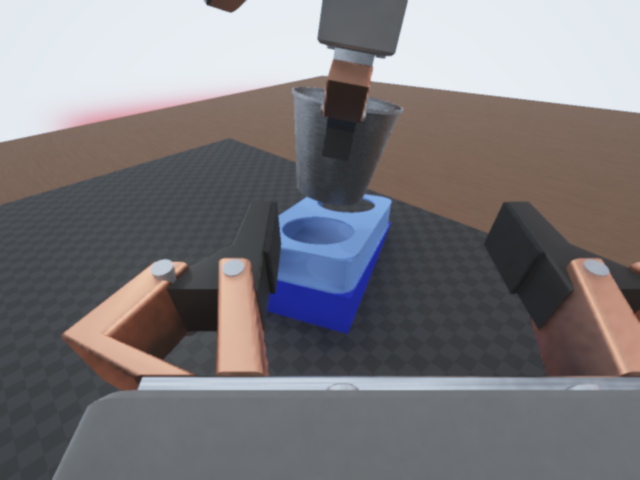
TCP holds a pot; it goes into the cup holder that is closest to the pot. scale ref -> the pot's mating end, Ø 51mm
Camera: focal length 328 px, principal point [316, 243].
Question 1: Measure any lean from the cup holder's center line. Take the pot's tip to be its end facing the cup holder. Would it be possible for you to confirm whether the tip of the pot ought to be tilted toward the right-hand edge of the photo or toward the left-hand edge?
It ought to be tilted toward the right-hand edge.
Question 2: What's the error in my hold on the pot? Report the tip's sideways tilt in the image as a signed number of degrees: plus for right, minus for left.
-7°
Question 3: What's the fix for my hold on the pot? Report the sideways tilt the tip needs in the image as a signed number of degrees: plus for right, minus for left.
7°
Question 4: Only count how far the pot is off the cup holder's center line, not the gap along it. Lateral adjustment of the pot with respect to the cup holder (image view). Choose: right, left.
Left
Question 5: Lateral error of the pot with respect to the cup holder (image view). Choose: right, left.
Right
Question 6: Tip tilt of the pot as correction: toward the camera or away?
As correction, the tip should be tilted 6° toward the camera.
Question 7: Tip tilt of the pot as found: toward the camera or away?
As found, the tip is tilted 6° away from the camera.
